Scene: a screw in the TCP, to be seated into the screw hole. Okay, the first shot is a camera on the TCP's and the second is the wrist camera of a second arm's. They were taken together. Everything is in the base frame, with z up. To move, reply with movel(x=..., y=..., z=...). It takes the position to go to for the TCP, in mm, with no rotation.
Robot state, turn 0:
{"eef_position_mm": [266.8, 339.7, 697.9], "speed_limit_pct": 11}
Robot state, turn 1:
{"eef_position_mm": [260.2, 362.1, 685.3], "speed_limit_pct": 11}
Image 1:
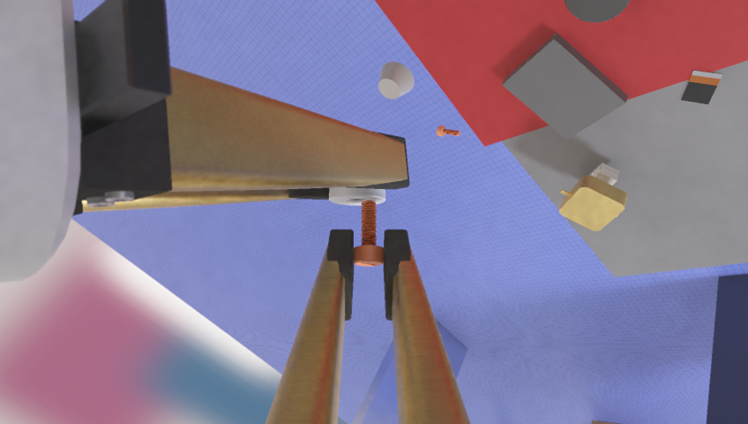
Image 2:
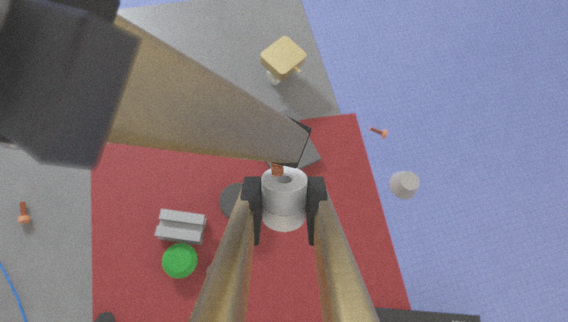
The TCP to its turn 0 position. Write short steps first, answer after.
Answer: Now at [260.2, 362.1, 685.3]
Move by [6.6, -22.4, 12.6]
x: 260.2 + 6.6 = 266.8
y: 362.1 - 22.4 = 339.7
z: 685.3 + 12.6 = 697.9
Answer: movel(x=266.8, y=339.7, z=697.9)
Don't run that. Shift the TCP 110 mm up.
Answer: movel(x=260.2, y=362.1, z=795.3)
